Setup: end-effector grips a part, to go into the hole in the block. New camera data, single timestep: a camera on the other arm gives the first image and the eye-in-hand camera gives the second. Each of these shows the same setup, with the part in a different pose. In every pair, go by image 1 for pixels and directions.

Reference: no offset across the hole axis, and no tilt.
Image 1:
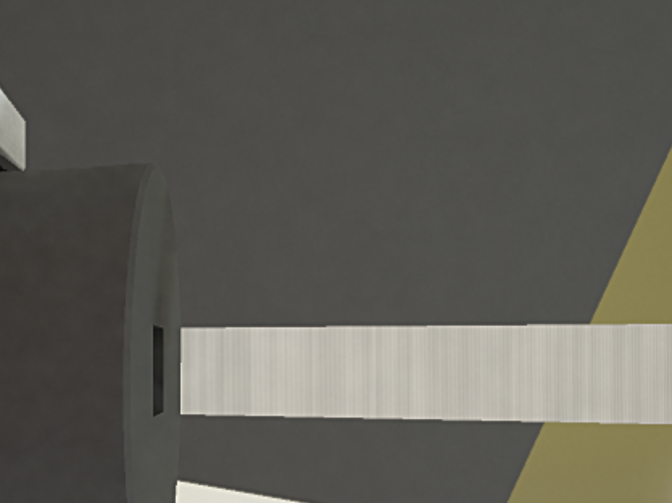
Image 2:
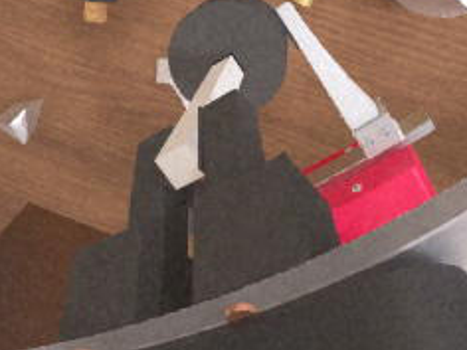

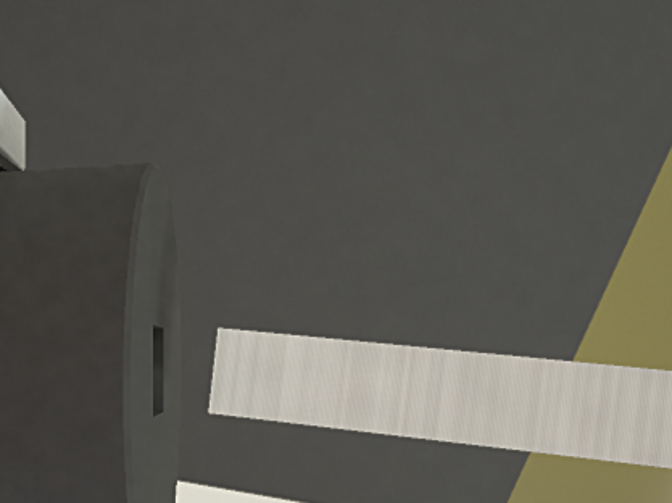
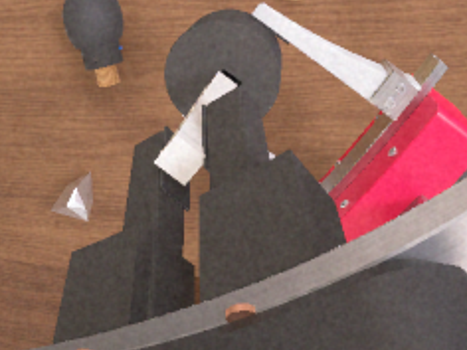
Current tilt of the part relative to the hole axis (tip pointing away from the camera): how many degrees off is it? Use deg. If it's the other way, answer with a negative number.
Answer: -2
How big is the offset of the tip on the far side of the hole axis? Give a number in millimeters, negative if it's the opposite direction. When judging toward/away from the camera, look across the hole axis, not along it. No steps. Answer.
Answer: 1.7
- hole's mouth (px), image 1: (158, 370)
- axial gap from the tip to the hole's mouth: 6.3 mm

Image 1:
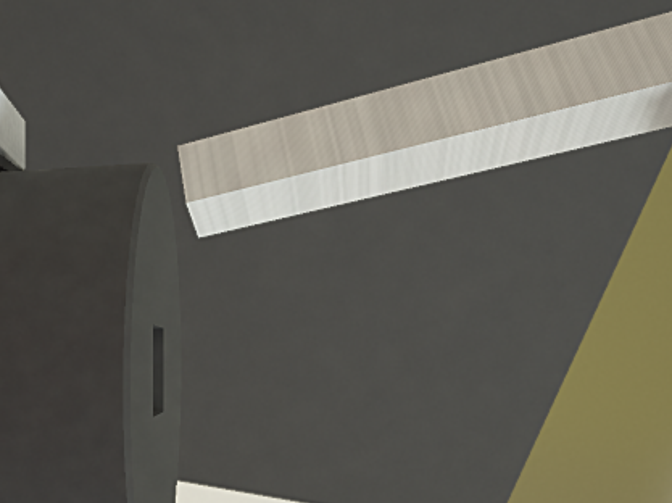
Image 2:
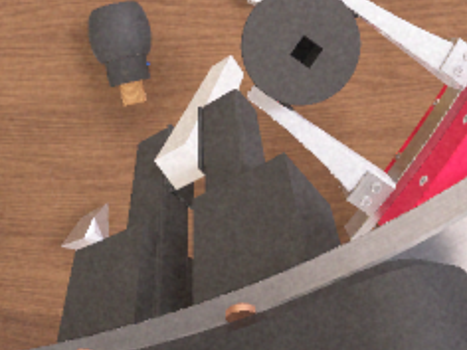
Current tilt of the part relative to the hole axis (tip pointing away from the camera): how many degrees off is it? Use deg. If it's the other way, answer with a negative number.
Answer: 1
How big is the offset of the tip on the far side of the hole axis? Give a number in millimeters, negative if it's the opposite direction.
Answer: 25.1
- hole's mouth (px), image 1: (158, 370)
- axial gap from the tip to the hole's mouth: 1.4 mm

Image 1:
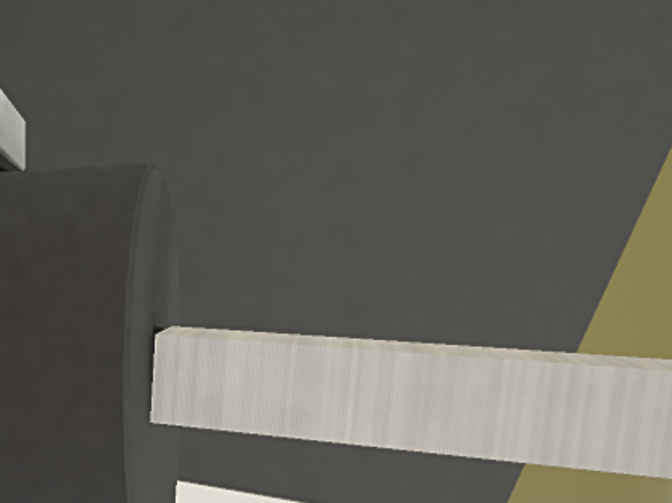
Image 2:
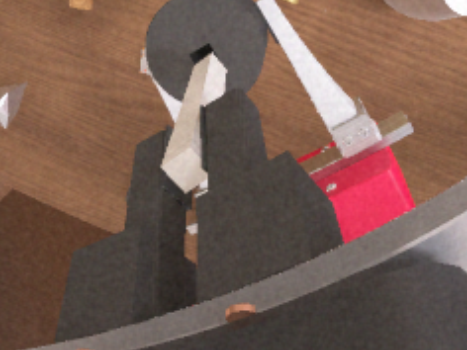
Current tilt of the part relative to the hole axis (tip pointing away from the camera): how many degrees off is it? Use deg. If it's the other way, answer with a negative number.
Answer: 4
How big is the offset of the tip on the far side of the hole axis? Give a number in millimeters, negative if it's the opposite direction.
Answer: -4.2
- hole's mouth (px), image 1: (158, 370)
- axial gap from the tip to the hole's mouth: 0.9 mm

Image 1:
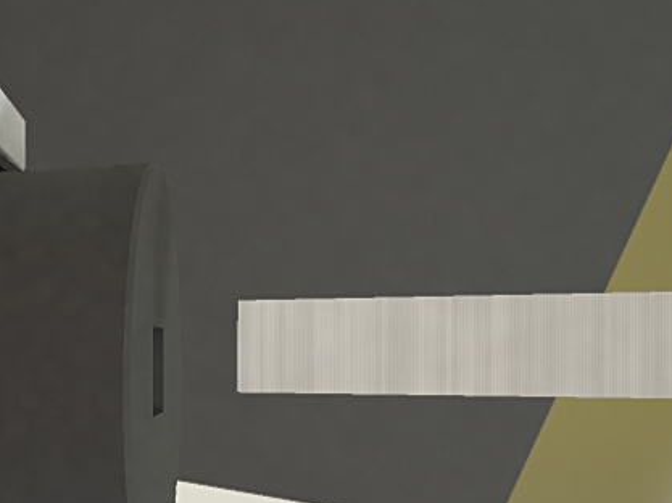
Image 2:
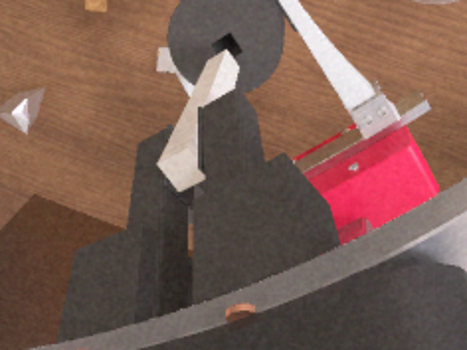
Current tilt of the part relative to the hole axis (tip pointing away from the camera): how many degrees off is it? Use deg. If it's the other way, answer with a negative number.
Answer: 3
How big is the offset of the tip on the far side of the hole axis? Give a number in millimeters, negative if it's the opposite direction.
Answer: -3.7
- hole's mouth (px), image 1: (158, 370)
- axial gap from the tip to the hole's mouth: 9.5 mm

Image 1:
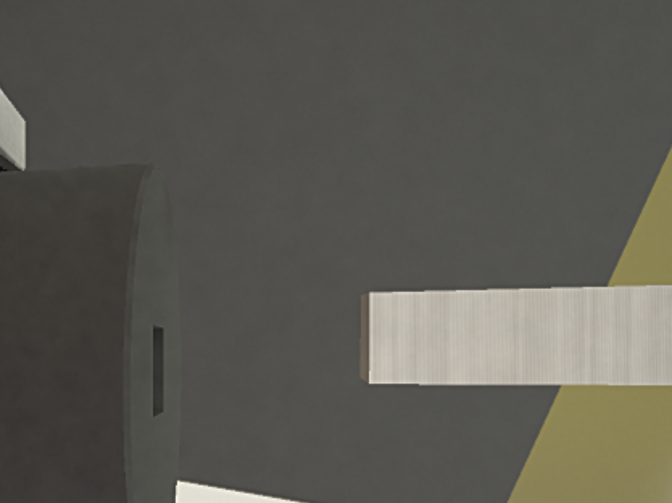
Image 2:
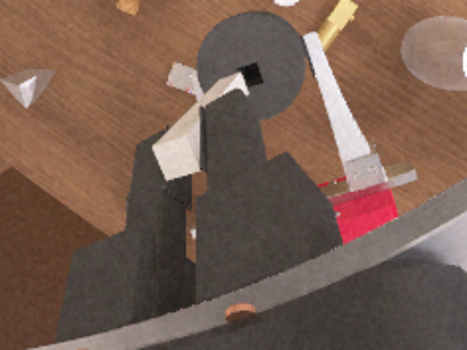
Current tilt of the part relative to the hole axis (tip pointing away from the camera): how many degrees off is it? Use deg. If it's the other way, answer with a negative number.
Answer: 1
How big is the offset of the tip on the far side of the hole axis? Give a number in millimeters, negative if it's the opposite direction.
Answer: 0.6
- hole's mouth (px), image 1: (158, 370)
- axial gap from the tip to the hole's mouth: 22.6 mm
